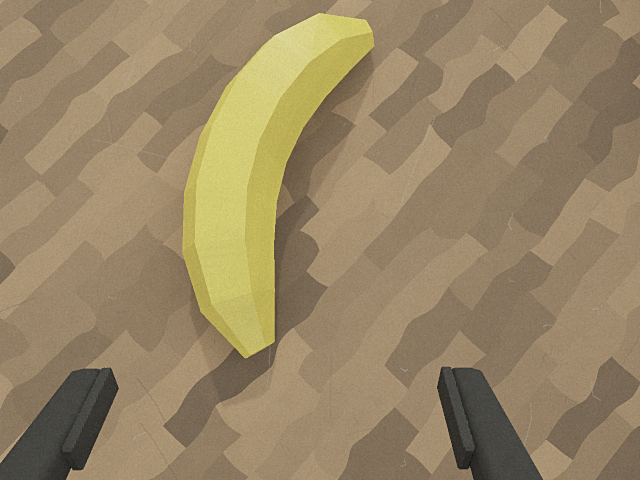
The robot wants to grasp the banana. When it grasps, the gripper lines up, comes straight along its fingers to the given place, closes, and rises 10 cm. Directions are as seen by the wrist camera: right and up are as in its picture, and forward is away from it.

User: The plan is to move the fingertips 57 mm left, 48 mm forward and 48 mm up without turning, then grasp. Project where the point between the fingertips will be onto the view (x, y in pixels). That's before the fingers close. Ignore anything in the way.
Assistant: [117, 188]

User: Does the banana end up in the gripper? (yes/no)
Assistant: no
